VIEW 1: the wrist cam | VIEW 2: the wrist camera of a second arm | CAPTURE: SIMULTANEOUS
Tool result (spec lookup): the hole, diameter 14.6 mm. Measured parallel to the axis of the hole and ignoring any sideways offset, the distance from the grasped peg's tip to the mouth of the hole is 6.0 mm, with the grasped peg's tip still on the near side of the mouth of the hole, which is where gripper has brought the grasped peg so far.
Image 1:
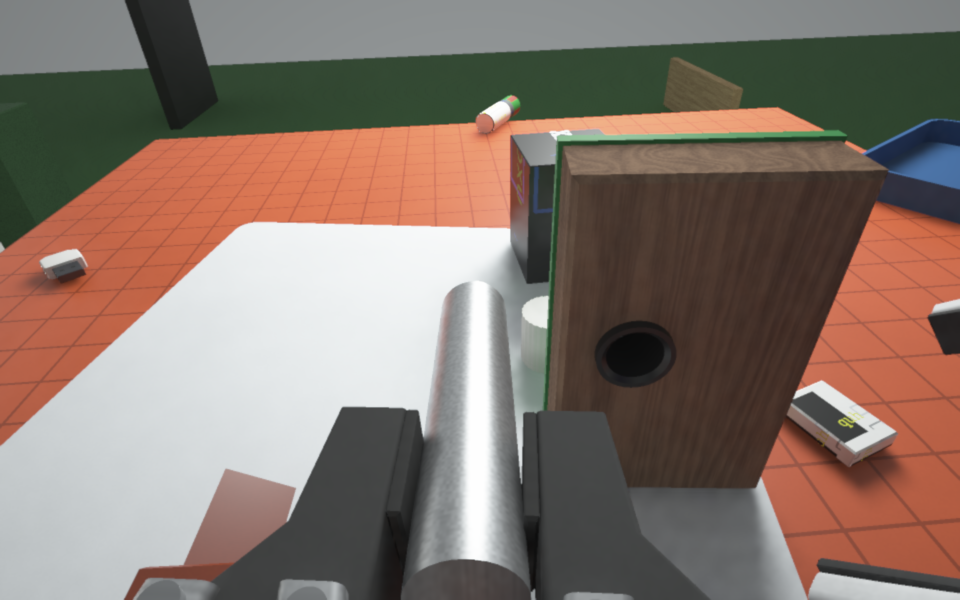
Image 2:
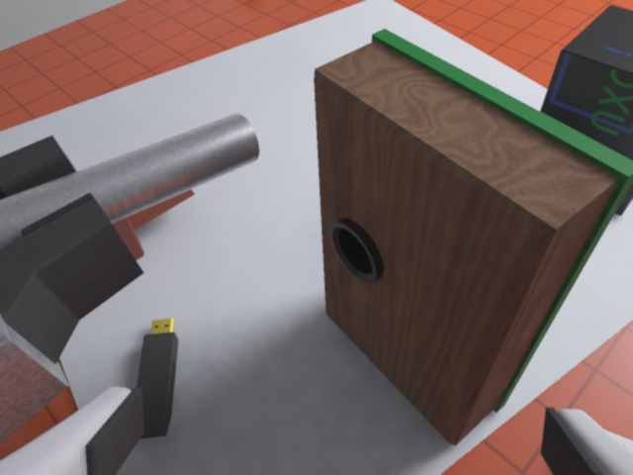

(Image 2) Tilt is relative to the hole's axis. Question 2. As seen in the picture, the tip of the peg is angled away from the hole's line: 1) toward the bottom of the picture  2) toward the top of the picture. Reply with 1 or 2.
1
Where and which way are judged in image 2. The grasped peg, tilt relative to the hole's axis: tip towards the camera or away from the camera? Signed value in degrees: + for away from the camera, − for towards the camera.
6.9
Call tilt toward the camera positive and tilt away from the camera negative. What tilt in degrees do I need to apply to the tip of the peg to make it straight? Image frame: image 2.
+6.9°
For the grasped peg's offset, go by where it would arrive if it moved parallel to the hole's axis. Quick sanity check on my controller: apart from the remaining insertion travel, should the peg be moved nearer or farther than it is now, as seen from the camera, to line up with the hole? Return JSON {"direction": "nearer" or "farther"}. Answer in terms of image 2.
{"direction": "nearer"}
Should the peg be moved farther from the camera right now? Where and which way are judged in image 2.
No
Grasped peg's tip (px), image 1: [473, 310]
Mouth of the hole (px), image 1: [636, 358]
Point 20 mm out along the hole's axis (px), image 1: [655, 418]
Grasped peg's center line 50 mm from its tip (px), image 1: [469, 478]
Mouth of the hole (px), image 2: [351, 253]
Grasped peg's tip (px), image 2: [244, 138]
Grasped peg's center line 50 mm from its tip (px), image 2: [67, 208]
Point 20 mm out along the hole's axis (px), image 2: [293, 292]
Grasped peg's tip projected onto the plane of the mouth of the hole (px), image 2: [262, 129]
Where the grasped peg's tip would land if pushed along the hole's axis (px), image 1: [474, 295]
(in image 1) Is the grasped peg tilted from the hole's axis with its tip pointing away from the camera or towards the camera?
Away
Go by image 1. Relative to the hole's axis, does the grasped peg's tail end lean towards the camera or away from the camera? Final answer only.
Towards
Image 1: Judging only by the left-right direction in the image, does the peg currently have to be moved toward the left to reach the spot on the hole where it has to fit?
No
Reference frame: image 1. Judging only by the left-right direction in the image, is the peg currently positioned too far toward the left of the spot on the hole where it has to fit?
Yes
